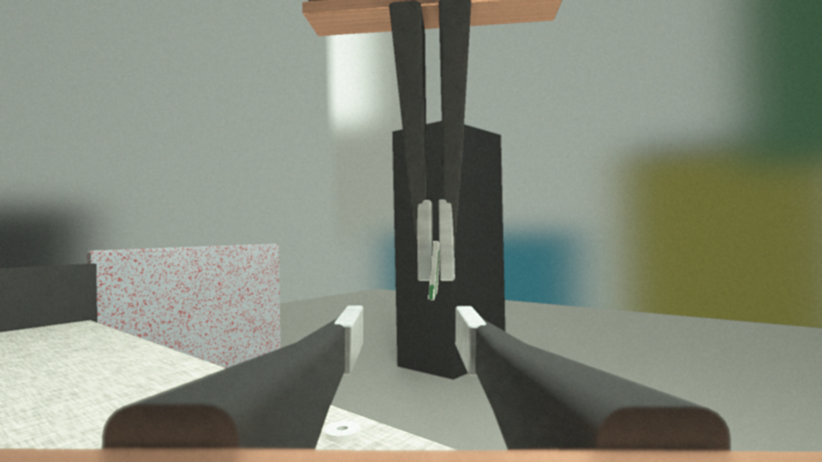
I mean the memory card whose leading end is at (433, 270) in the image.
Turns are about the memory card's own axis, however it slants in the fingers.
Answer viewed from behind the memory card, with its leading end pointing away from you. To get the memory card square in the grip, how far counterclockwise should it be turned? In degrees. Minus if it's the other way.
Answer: -6
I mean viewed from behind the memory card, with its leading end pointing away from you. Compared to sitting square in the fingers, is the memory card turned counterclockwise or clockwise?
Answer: counterclockwise
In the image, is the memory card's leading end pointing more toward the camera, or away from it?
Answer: toward
